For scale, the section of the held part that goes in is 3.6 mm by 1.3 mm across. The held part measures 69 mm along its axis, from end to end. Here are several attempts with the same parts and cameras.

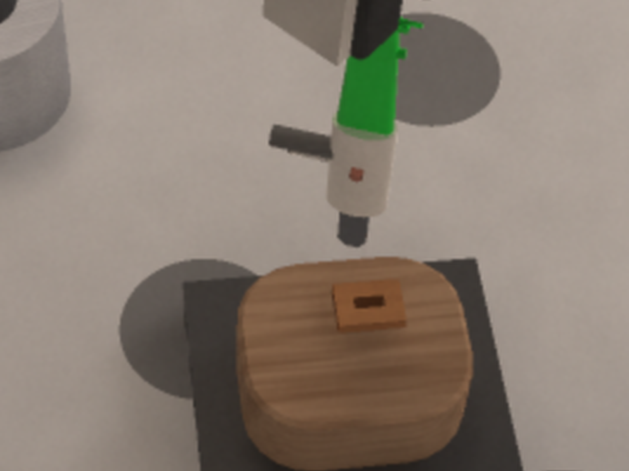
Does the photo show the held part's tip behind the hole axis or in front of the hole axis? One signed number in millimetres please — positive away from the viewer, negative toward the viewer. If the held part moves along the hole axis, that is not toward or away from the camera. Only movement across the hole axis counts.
0.6

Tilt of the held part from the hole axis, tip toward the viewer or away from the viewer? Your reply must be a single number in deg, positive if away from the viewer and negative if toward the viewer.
1

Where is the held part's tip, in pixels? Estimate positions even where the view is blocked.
[351, 244]

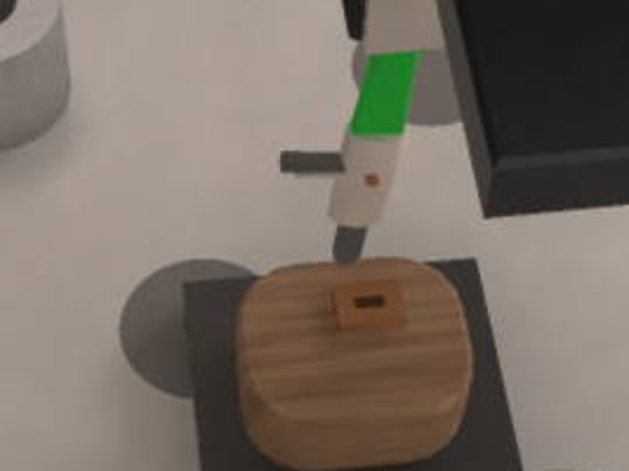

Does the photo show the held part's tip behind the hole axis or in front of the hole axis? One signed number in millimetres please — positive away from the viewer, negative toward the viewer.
3.6

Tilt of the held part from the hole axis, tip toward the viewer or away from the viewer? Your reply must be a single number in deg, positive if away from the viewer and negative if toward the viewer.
-7

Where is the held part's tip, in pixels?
[343, 262]
